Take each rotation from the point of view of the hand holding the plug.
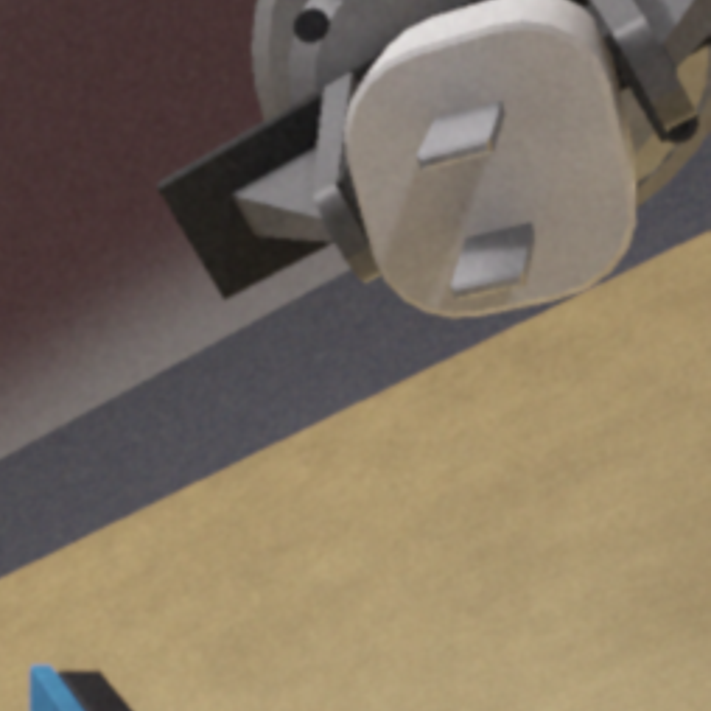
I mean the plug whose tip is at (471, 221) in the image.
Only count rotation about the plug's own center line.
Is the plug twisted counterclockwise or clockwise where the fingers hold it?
counterclockwise
